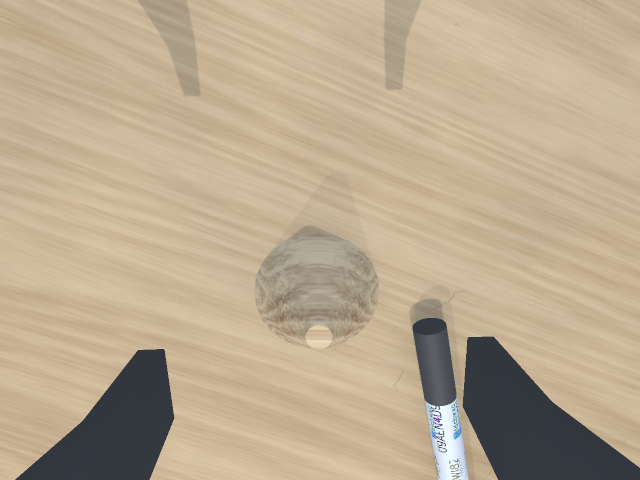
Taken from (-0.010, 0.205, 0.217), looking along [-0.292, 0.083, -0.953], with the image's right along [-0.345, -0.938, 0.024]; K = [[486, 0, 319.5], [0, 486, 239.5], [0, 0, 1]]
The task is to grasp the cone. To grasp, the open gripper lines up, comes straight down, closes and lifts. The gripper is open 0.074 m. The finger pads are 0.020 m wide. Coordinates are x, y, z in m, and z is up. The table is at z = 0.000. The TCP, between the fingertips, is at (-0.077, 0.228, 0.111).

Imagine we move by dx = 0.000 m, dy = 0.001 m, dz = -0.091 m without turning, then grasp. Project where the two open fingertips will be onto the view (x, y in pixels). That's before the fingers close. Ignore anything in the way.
(224, 260) and (396, 254)

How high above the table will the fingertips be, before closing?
0.020 m

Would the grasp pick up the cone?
No

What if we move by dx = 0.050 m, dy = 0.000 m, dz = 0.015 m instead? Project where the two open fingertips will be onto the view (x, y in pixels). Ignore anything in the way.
(33, 218) and (421, 205)

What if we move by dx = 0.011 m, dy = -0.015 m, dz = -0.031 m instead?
(226, 279) and (470, 270)
